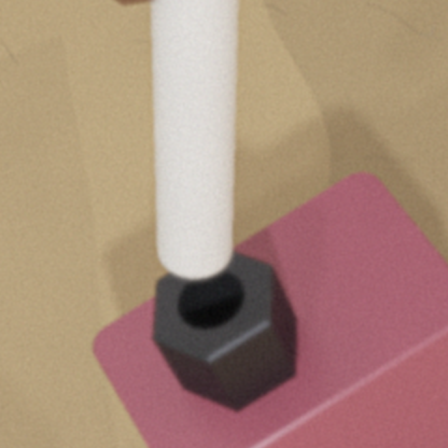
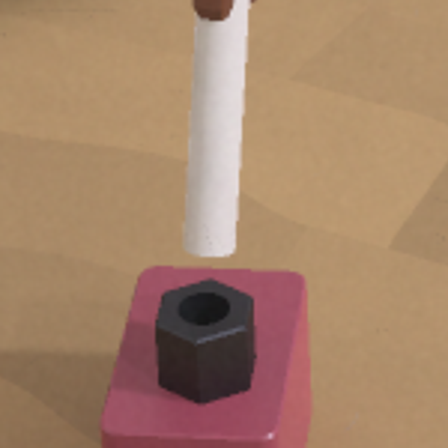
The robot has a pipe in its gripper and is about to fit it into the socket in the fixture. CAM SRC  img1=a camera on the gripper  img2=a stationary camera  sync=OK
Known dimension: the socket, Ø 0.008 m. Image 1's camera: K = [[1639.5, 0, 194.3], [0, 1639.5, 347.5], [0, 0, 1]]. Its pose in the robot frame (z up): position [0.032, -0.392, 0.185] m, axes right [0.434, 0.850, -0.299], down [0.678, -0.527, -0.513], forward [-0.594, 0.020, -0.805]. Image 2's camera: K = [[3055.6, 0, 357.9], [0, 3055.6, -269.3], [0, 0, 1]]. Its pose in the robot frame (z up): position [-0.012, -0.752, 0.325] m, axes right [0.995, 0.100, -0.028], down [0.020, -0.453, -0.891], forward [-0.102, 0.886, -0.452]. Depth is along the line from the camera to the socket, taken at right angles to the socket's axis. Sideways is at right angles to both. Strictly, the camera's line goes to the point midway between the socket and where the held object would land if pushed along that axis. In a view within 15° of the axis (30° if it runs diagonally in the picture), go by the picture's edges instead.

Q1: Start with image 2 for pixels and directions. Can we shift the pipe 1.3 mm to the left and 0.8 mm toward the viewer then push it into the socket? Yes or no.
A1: No. Tilt the pipe's top 6° to the left and 17° toward the viewer, pivoting on its tip. Then make that move, and guide it straight in.
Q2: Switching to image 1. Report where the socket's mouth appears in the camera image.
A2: (210, 299)
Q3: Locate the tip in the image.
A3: (194, 249)
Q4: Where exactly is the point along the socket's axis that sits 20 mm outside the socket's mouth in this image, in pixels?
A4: (154, 195)
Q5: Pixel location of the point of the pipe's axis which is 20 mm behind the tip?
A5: (194, 114)
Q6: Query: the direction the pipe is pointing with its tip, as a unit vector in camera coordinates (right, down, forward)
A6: [0.00, 0.61, 0.79]
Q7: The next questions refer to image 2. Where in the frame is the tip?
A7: (209, 248)
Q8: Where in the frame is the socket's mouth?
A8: (203, 308)
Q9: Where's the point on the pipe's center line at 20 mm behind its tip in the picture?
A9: (216, 120)
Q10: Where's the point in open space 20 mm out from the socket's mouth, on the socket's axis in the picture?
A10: (197, 200)
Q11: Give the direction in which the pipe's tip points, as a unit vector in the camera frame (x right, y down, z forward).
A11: [-0.06, 0.98, 0.17]
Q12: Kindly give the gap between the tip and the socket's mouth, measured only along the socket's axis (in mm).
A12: 10.6
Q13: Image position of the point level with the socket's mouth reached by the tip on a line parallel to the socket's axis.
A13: (212, 305)
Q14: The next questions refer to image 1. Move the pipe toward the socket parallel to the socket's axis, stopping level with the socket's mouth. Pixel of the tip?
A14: (222, 302)
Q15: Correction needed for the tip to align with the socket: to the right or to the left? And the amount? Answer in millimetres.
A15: 1.1 mm left
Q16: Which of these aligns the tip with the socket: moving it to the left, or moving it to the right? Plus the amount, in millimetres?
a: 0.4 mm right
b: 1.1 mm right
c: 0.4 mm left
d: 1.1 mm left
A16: d
